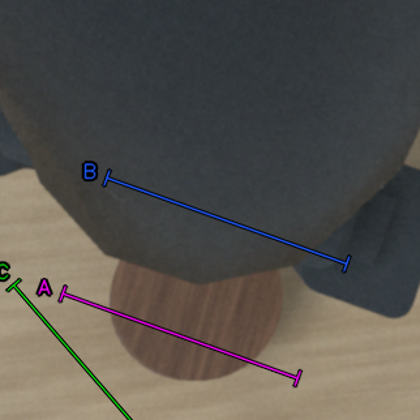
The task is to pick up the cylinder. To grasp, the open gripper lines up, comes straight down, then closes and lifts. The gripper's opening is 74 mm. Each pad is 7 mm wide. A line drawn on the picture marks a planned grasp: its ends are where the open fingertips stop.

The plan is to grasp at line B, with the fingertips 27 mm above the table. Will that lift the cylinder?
No.
